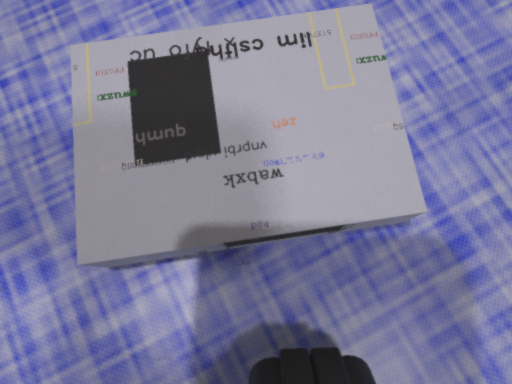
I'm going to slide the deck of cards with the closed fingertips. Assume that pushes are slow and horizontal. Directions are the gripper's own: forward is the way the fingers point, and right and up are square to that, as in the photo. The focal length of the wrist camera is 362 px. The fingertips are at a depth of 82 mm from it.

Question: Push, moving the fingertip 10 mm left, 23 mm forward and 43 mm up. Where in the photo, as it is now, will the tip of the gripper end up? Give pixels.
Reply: (256, 179)

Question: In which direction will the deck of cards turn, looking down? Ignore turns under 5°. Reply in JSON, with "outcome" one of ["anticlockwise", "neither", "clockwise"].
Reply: {"outcome": "neither"}
